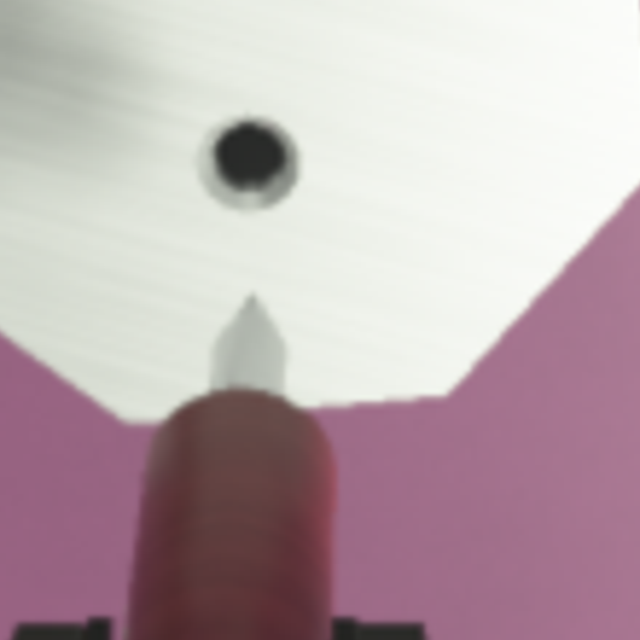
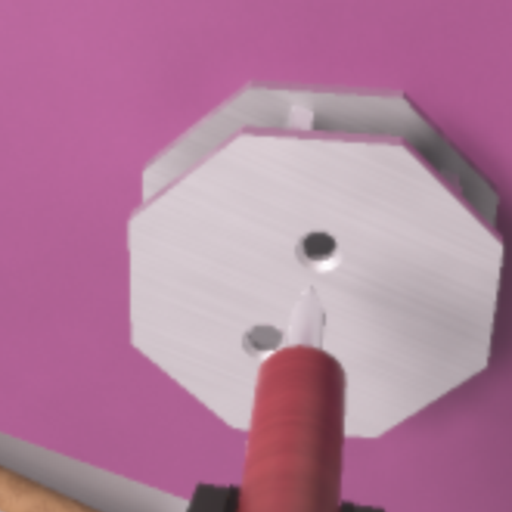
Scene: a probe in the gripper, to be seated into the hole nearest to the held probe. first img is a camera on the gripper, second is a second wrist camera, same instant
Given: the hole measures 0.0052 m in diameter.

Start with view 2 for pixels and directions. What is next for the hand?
Swing the probe's back end 3° further from the camera, pivoting on its tip. Move the probe 0.7 mm to the right and 3.7 mm further from the camera. Then push it straight in.
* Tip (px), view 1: (254, 298)
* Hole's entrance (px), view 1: (248, 163)
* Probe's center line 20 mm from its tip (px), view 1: (241, 460)
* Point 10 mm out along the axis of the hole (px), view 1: (241, 223)
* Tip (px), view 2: (311, 287)
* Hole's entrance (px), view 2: (319, 251)
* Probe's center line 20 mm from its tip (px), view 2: (302, 376)
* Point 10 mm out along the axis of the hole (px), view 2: (315, 292)
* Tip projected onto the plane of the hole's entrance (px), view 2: (316, 229)
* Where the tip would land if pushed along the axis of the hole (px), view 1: (263, 212)
